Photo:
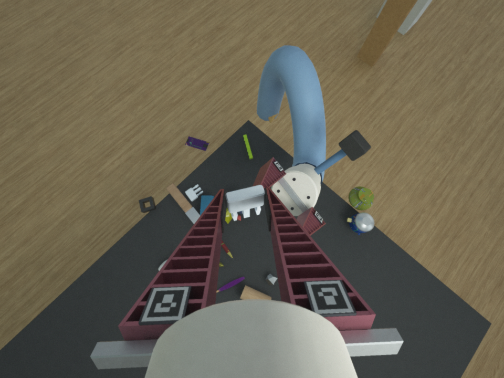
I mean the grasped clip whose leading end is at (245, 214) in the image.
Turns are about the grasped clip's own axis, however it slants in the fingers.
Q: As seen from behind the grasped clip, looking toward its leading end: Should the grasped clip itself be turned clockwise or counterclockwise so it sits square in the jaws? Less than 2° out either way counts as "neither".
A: clockwise
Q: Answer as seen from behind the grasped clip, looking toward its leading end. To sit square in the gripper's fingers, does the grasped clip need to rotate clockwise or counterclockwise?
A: clockwise
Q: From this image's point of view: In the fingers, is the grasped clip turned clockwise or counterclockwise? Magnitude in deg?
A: counterclockwise, 14°
